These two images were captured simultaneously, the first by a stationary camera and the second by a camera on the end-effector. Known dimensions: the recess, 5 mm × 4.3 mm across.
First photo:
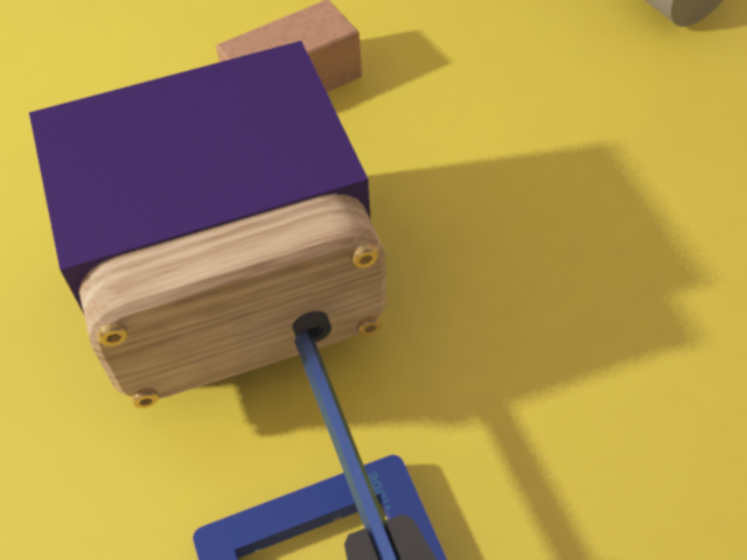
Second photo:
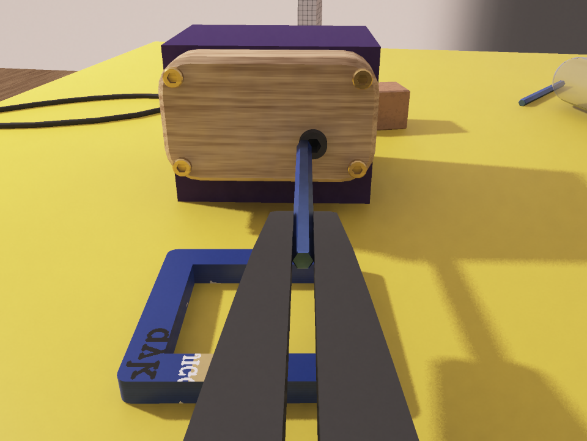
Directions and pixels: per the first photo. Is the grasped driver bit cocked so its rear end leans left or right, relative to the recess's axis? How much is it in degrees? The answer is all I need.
0 degrees

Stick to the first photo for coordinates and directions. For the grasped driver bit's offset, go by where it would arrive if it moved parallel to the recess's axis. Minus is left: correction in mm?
3 mm

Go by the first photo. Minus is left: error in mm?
-3 mm

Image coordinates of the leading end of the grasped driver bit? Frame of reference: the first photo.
(303, 337)

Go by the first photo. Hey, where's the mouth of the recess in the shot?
(314, 332)

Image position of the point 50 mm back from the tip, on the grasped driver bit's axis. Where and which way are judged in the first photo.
(380, 537)

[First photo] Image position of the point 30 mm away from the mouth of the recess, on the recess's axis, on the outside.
(357, 446)

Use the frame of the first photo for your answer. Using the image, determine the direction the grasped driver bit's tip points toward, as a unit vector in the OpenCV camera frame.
[-0.35, -0.75, 0.56]

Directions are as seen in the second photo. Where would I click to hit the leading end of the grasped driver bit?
(304, 146)

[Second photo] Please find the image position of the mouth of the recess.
(313, 146)

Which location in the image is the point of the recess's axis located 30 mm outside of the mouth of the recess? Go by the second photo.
(313, 185)

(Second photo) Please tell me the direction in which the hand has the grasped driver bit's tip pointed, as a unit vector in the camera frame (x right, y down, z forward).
[0.01, -0.44, 0.90]

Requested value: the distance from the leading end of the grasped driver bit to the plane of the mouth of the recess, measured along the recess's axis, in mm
0 mm

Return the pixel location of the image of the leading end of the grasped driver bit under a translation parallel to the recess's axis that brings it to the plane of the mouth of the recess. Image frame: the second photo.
(304, 146)

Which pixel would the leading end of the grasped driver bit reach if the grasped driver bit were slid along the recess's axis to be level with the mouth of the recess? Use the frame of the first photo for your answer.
(302, 336)

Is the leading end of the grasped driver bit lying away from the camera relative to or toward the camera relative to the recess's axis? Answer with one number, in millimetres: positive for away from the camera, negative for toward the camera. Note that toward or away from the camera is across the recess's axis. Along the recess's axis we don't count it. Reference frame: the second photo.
0
